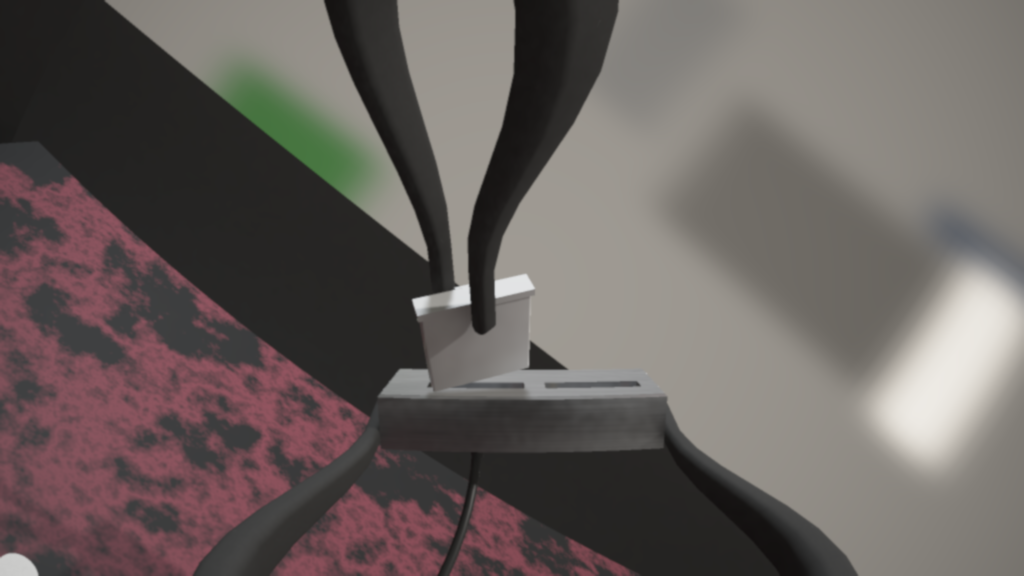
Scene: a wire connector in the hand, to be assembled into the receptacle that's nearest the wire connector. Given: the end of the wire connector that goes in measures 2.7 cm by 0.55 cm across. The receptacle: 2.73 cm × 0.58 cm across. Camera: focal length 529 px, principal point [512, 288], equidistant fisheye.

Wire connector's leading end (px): [479, 373]
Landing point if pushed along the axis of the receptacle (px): [479, 389]
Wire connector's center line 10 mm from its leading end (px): [477, 348]
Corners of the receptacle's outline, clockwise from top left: [429, 381], [524, 382], [524, 388], [426, 387]
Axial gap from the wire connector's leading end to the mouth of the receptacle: 4.8 mm
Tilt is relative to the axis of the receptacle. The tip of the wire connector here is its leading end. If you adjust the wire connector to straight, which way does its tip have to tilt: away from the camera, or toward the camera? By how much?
Toward the camera, 34 degrees
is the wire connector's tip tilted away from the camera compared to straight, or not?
yes
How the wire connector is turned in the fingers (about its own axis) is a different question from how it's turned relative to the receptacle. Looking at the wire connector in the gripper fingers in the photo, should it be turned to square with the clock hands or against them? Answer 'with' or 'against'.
against
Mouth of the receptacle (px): [475, 385]
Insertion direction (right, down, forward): [0.00, 0.99, 0.11]
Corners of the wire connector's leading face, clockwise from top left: [429, 377], [522, 354], [529, 367], [433, 392]
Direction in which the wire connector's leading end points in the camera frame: [0.00, 0.76, 0.65]
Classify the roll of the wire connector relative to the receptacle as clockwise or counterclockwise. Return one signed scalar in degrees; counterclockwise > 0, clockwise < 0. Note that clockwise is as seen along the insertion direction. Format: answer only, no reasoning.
19
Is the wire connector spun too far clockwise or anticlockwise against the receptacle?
anticlockwise
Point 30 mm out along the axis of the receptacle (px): [474, 279]
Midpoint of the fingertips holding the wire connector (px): [464, 317]
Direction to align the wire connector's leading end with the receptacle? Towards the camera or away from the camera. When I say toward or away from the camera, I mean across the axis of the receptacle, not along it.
Away
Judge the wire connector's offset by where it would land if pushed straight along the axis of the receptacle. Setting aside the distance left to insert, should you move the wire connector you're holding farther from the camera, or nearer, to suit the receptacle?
Farther
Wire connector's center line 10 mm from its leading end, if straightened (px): [478, 337]
